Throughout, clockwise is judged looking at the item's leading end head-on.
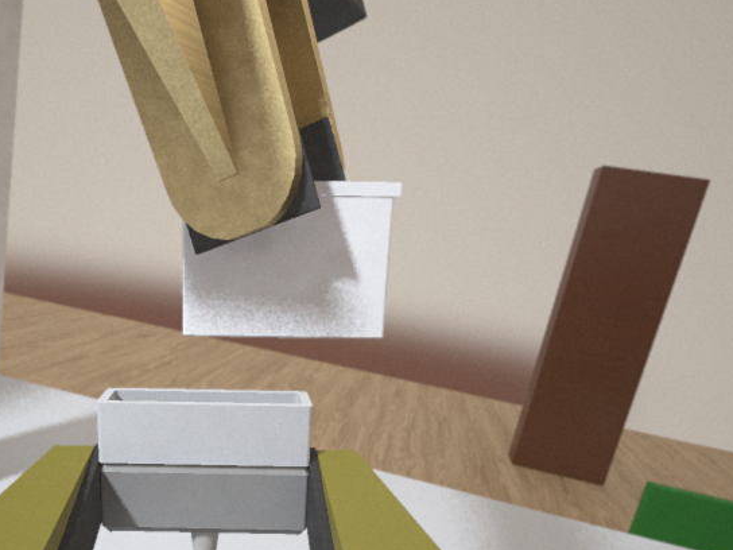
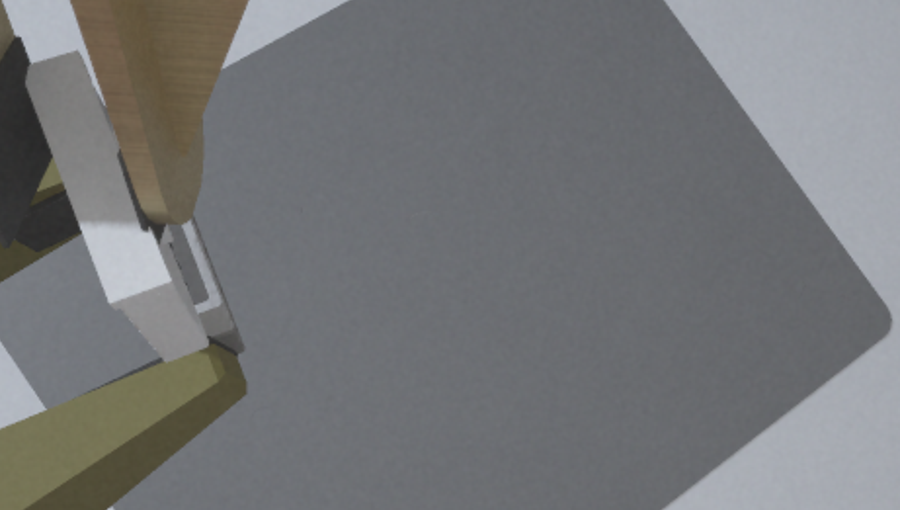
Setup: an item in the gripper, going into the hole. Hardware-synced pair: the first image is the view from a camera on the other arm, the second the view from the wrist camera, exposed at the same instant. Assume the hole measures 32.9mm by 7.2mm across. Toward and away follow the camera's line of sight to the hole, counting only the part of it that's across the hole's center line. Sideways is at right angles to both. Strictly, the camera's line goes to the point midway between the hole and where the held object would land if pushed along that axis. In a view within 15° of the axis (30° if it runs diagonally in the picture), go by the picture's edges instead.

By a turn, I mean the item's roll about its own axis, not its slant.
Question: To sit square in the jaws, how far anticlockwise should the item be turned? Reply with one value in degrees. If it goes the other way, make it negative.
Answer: +26.4
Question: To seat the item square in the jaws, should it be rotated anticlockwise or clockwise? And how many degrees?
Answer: anticlockwise, 26.4 degrees
